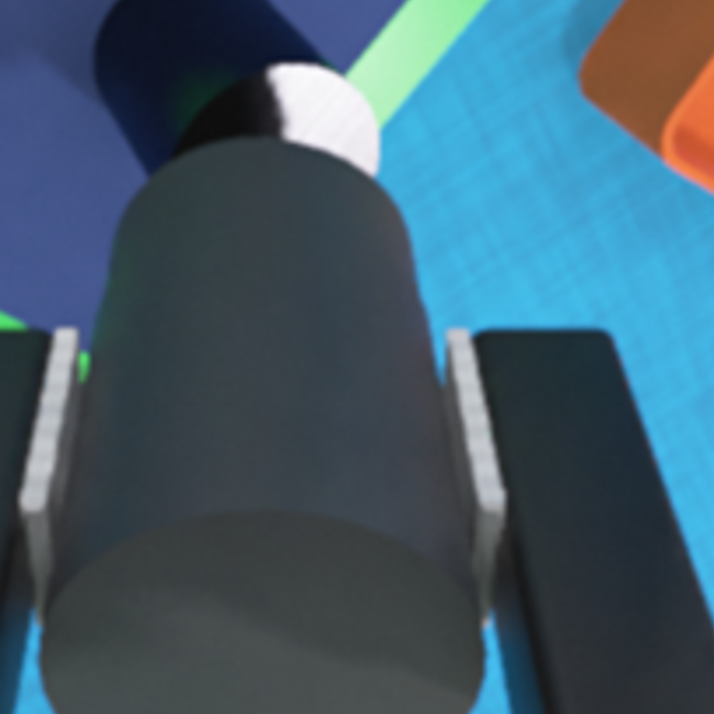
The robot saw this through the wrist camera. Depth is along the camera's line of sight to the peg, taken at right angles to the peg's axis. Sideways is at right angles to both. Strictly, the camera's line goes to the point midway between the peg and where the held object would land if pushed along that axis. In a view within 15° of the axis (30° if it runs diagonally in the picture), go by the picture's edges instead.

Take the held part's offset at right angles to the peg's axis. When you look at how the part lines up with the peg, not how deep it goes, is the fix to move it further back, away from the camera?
No
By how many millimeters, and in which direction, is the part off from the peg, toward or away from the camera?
0.8 mm away from the camera
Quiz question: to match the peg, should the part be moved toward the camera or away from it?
Toward it
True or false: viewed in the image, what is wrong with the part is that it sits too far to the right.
False
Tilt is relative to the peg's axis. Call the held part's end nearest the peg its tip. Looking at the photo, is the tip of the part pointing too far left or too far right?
It's pointing too far right.
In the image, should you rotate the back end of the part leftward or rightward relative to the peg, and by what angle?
Rightward, 19°
